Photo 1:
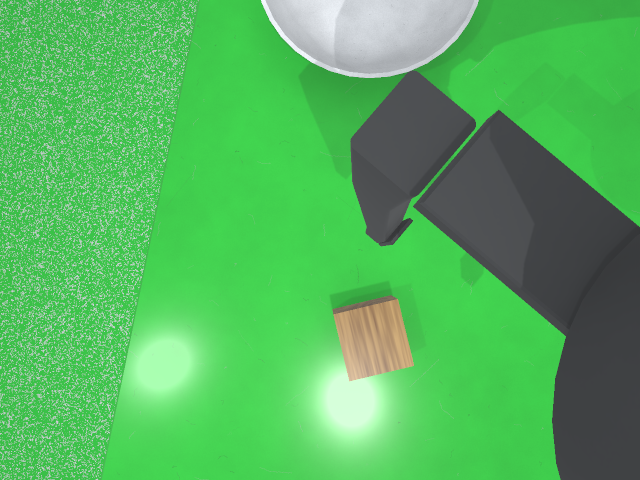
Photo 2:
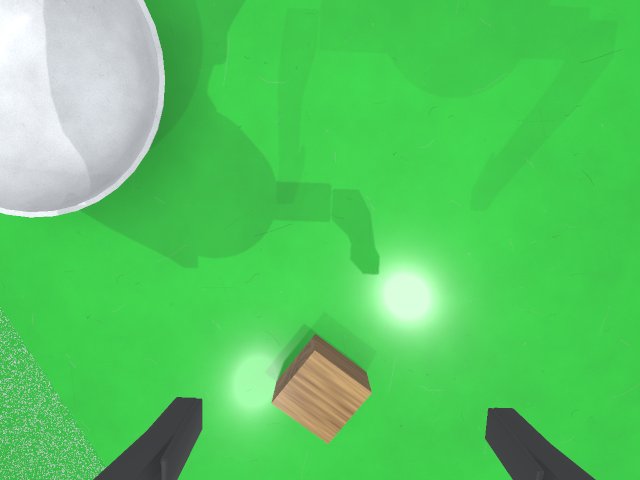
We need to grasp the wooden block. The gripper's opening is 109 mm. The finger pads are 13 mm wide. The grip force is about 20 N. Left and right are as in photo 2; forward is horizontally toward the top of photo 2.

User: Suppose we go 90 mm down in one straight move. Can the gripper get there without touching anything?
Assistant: Yes.
